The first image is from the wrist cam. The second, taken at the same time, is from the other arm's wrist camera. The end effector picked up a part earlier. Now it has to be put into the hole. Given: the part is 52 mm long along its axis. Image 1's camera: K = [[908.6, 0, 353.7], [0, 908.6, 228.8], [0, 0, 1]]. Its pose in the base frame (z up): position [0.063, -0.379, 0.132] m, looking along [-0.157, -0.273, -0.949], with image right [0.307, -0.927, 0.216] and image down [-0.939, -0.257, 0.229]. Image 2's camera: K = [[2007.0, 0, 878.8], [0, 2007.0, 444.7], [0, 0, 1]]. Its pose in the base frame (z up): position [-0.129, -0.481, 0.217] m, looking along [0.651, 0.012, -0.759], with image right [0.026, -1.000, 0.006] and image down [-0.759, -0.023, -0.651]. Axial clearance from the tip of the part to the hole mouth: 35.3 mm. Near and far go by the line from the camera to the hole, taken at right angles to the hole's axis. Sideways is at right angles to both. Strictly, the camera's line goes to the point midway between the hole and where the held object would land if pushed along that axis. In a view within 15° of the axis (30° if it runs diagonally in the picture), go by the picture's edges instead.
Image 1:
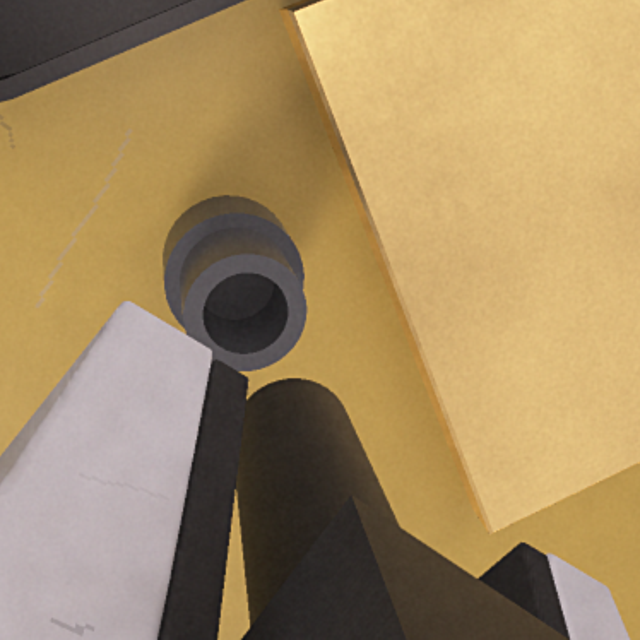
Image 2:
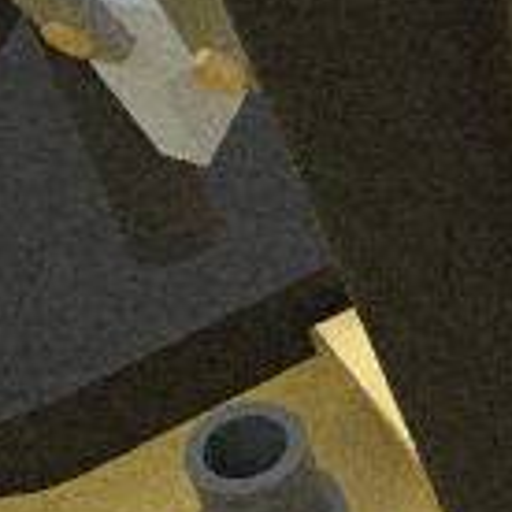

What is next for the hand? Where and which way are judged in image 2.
Tilt the part's rear end 5 degrees towards the camera, pivoting on its tip. Shift the part 0.1 cm towards the camera. Then slide it straight in.
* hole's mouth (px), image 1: [246, 313]
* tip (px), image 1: [291, 435]
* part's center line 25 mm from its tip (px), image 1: [335, 594]
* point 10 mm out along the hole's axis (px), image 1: [255, 342]
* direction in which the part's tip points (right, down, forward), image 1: [-0.17, -0.15, 0.97]
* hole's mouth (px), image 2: [245, 446]
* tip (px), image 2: [173, 235]
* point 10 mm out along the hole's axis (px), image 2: [226, 392]
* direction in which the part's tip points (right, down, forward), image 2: [0.06, 0.70, 0.72]
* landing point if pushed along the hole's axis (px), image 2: [247, 441]
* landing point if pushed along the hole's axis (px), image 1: [248, 307]
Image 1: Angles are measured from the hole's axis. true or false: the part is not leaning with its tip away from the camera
false
